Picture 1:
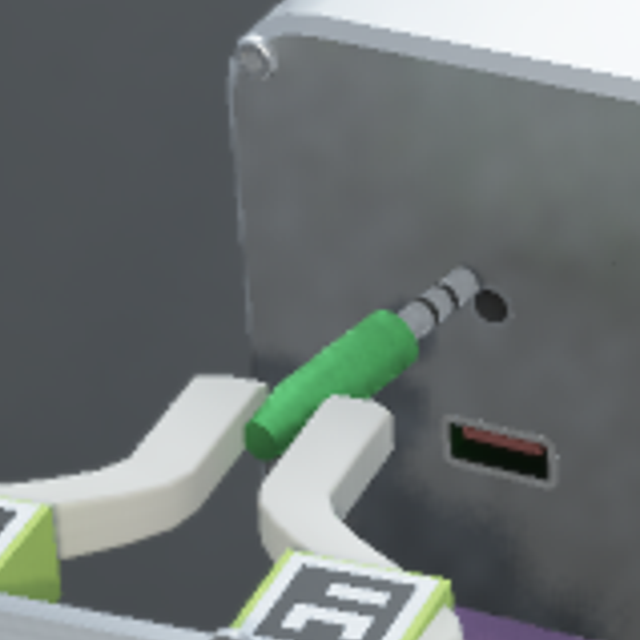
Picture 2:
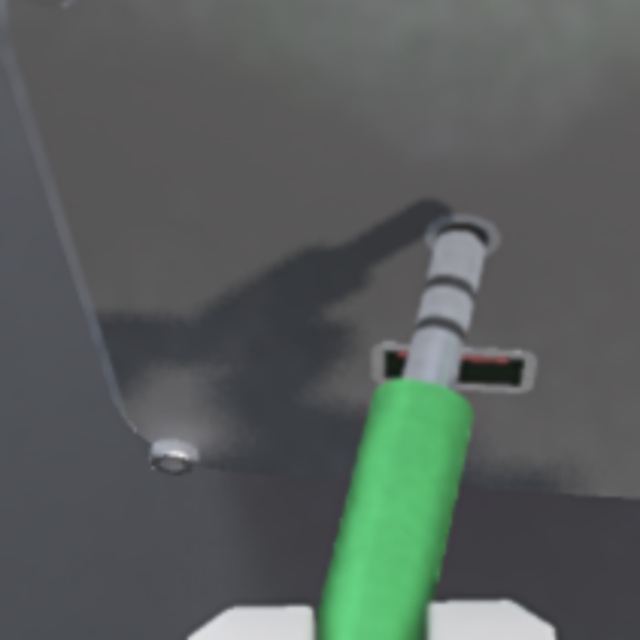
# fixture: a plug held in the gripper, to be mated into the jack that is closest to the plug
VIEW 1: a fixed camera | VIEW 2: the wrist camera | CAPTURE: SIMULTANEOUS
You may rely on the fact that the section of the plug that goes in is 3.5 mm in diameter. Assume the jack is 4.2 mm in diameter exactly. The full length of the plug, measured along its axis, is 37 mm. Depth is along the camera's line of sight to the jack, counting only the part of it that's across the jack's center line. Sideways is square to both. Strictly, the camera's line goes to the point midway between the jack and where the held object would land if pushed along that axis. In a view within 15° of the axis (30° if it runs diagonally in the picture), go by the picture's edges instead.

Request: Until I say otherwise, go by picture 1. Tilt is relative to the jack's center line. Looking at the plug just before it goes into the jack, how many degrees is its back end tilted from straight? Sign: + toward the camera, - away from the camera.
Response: -5.0°

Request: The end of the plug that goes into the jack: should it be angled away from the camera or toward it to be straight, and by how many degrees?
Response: Away from the camera, 5.0°

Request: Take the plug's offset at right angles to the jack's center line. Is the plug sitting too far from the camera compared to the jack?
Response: No

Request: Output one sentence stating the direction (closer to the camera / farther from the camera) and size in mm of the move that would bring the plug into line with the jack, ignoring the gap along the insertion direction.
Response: Move it 4.7 mm farther from the camera.

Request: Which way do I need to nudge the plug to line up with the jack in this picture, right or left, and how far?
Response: Right, 3.8 mm

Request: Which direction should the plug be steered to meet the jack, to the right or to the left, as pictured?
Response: It should be steered to the right.
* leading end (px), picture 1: [467, 280]
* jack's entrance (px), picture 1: [491, 306]
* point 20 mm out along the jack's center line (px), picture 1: [405, 397]
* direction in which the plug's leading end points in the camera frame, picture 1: [0.57, -0.44, 0.69]
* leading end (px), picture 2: [461, 241]
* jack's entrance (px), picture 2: [462, 238]
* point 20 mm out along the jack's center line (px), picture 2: [449, 469]
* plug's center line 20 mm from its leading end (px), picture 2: [404, 485]
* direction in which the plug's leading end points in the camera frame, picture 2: [0.21, -0.87, 0.45]
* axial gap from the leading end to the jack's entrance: 4.8 mm
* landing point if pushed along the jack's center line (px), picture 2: [465, 188]
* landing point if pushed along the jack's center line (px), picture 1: [487, 259]
